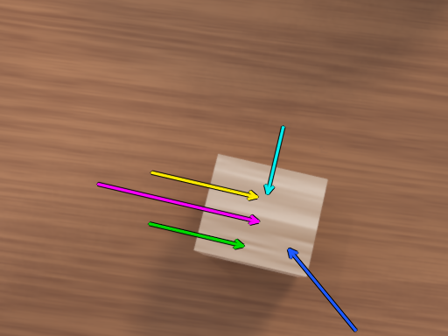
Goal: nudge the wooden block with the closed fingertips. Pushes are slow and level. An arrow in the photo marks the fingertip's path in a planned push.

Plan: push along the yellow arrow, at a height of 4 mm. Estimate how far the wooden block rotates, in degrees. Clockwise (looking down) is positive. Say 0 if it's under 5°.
36
